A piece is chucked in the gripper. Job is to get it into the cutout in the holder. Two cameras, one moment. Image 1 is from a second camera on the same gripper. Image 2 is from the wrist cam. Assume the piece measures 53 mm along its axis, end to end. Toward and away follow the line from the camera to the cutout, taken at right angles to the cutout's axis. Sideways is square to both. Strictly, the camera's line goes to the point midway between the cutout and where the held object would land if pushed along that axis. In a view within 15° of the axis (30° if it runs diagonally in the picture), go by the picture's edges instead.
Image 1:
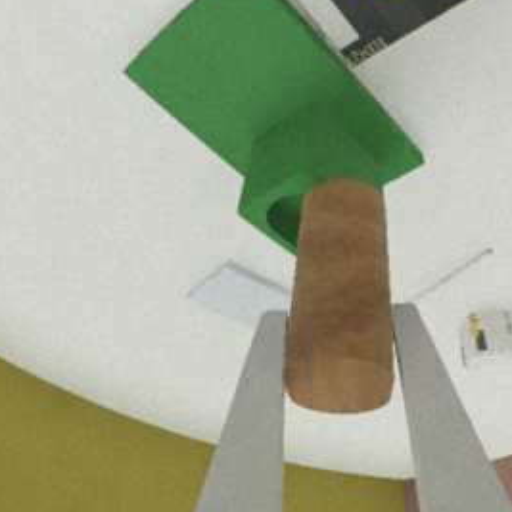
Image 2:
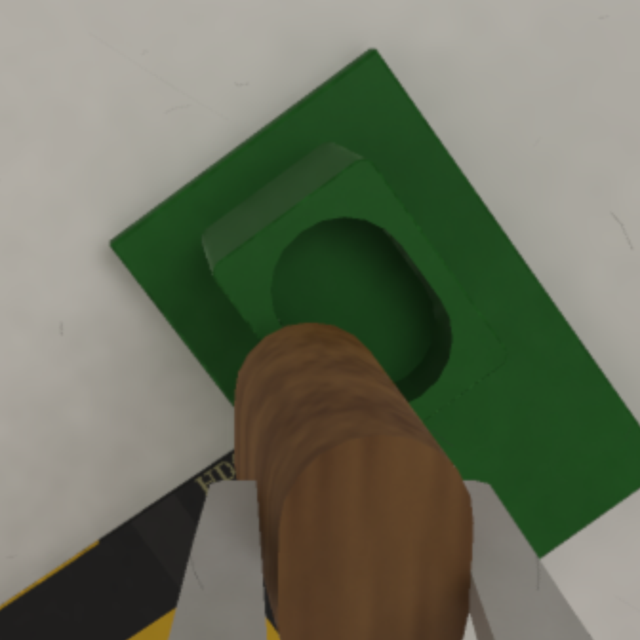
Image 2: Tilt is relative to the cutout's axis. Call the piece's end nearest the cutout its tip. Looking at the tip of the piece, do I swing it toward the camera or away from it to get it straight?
Away
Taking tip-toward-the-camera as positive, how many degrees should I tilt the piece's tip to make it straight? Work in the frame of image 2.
-2.7 degrees
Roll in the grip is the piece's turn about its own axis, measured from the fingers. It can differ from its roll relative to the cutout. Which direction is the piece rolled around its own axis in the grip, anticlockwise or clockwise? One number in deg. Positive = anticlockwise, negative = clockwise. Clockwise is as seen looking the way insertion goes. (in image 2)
-0.3
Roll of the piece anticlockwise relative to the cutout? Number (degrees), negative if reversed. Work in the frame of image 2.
-36.5
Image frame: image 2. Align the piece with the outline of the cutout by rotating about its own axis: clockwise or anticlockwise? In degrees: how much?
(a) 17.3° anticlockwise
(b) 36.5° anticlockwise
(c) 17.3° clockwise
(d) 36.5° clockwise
b
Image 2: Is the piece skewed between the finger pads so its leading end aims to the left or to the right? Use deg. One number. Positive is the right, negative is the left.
-4.6
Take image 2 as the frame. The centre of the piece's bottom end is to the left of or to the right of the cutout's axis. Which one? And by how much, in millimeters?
18 mm left
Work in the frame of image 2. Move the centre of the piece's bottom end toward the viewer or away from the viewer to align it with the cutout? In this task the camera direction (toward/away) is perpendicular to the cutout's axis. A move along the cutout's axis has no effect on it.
Toward
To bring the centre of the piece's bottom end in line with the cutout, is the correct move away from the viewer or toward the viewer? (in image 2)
Toward
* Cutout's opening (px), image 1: [313, 228]
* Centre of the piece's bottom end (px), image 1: [344, 223]
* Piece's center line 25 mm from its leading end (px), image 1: [342, 292]
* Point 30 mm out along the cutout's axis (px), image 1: [309, 303]
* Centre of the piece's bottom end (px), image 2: [307, 426]
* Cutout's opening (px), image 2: [362, 314]
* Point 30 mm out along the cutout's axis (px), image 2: [397, 357]
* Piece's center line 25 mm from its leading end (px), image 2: [335, 484]
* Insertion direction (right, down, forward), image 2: [-0.06, -0.16, 0.99]
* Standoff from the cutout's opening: 12 mm
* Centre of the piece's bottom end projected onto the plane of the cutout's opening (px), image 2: [298, 406]
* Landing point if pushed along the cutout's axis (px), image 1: [344, 195]
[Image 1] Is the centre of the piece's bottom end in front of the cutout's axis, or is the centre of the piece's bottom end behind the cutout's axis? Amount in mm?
17 mm in front
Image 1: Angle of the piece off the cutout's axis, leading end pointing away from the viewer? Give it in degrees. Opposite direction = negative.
+2.2
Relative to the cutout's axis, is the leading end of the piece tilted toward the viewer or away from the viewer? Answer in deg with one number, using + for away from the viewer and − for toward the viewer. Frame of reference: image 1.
+2.2
